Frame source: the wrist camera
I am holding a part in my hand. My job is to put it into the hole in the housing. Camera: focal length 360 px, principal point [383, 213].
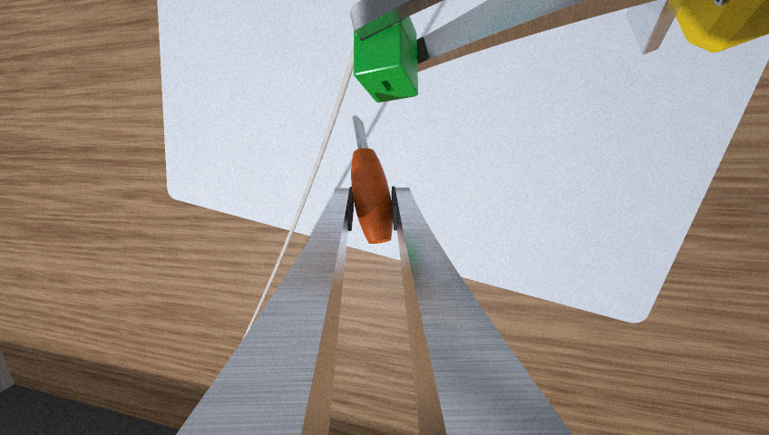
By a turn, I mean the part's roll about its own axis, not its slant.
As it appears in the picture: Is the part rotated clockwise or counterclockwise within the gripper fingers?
counterclockwise
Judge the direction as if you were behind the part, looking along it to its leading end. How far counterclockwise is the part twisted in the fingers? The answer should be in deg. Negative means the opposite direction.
+21
